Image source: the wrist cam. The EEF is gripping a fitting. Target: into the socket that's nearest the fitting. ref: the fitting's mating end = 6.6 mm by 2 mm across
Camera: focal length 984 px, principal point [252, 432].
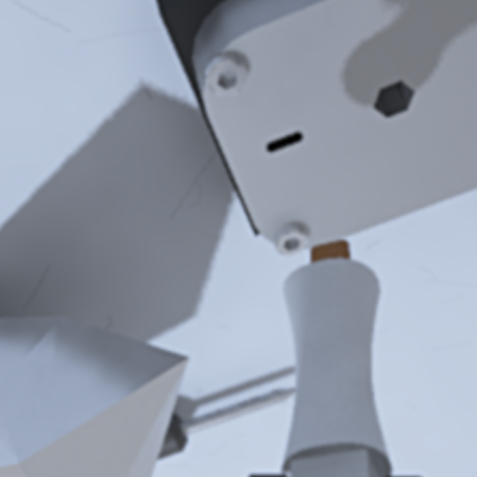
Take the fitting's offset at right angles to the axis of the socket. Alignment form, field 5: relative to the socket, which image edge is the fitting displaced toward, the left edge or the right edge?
Right edge
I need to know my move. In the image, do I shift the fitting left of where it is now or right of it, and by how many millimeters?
Left of it, 1.5 mm
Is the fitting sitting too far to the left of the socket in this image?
No
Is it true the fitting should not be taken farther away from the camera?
Yes
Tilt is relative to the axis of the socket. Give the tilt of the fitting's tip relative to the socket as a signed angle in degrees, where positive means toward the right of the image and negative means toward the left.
+13°
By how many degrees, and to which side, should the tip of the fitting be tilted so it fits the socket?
13° to the left
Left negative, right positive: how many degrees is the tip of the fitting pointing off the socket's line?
13°
